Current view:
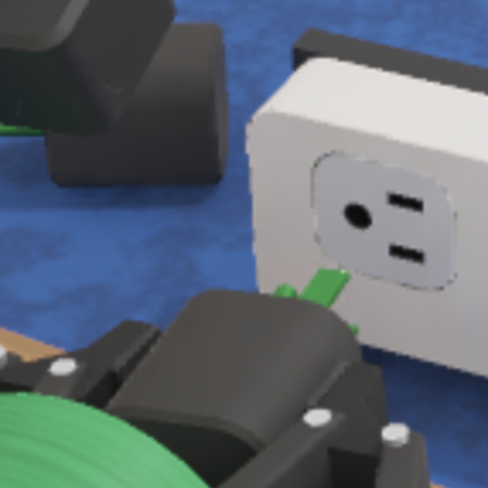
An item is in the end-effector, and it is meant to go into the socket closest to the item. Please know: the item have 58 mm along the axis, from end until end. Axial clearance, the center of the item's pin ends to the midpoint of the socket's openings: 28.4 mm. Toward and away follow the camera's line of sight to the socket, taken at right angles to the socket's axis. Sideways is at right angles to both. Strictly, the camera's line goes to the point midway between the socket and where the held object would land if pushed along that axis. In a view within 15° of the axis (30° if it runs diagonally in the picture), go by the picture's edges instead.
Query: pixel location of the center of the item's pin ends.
(315, 296)
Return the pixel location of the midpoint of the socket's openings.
(383, 222)
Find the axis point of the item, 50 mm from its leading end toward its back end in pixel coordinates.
(204, 454)
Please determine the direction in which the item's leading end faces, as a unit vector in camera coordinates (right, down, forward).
[0.28, -0.49, 0.83]
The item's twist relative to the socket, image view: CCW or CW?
CCW
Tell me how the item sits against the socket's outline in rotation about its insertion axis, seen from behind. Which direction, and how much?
Counterclockwise, 6 degrees
